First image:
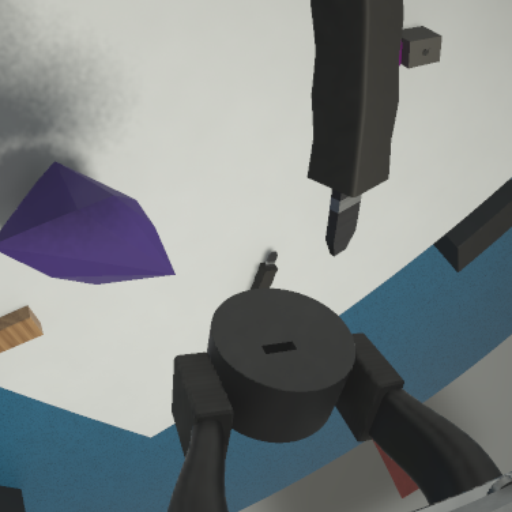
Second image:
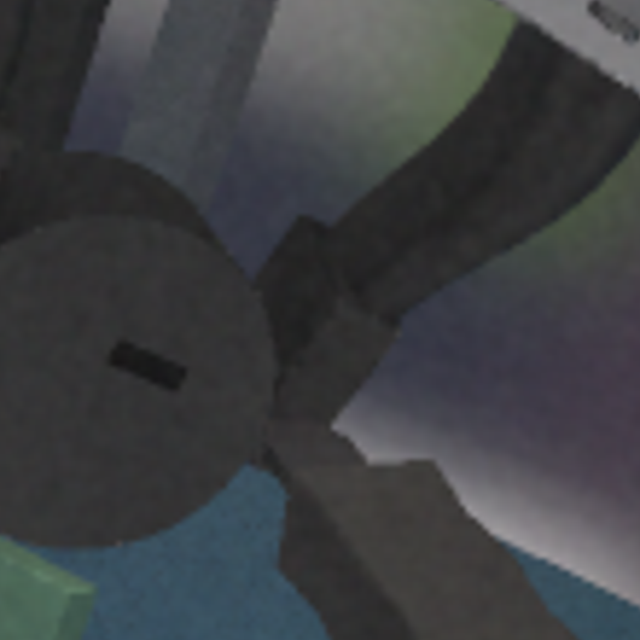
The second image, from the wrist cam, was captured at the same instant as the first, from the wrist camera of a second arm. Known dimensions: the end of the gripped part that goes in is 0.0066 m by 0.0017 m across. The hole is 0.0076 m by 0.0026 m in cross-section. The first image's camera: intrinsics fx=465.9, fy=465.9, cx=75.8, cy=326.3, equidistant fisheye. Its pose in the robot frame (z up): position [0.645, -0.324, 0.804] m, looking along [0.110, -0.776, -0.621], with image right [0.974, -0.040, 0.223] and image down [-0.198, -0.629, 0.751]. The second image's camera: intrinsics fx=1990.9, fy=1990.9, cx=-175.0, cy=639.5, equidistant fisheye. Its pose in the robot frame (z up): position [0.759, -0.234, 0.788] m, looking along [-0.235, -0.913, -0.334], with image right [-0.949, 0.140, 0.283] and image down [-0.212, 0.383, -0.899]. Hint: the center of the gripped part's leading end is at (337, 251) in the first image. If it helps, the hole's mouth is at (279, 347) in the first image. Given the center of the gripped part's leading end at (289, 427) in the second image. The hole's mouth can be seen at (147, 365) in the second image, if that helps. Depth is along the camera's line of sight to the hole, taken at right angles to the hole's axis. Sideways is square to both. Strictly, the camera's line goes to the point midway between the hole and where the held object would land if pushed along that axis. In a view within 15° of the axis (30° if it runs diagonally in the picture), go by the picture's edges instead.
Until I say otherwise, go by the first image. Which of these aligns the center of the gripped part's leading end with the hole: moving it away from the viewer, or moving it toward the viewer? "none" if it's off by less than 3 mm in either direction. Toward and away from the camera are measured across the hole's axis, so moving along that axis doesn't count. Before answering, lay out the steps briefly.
The first image: leading end at (337, 251), hole at (279, 347)
The second image: leading end at (289, 427), hole at (147, 365)
Let g be the gap along the axis, d the offset away from the first image's camera, and s the offset to the right in the first image
s ≈ 5.8 mm
In the first image it looks 17.4 mm out along the axis: 0.75 g + 0.66 d - 0.03 s = 17.4
In the second image it looks 7.2 mm across the axis (right is positive): -1.0 d + 0.03 s = 7.2
Solving: g = 29.6 mm, d = -7.0 mm
Answer: Away

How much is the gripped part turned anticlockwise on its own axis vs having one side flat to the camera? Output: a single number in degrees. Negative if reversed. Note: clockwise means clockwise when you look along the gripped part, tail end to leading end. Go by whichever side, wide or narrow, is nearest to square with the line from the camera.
-29

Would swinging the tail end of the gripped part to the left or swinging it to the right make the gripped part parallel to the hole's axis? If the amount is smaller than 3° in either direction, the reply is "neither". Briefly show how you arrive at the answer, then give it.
Leading end at (337, 251)
30 mm back along its center line: (358, 64)
If it were straight, that would be at (373, 65)
The difference has a component of 15.9 px to the left
At about 7.34 px/mm, that's 15.9 / 7.34 = 2.2 mm
Its tail end leans asin(2.2 / 30) = 4° that way, so its leading end points to the right
Answer: Right

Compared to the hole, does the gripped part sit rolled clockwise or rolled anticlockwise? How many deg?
Anticlockwise, 24°

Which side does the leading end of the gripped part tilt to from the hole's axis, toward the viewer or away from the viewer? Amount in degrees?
Away, 4°

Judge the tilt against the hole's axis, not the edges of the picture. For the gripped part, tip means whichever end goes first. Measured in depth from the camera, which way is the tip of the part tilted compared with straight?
Away from the camera

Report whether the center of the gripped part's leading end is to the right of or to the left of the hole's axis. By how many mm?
Right, 5.8 mm

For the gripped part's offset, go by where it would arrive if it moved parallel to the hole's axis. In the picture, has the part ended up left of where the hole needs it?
No
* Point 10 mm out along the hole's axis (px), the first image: (289, 310)
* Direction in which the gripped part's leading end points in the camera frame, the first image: [0.17, 0.73, 0.66]
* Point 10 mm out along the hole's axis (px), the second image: (174, 415)
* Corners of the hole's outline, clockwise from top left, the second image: (118, 338), (190, 369), (176, 393), (104, 362)
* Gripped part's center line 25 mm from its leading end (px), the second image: (426, 608)
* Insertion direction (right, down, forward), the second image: [-0.09, -0.54, 0.84]
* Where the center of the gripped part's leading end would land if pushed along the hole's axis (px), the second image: (192, 278)
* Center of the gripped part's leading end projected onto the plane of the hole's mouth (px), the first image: (298, 378)

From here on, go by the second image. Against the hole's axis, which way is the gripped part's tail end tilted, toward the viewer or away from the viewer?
Away
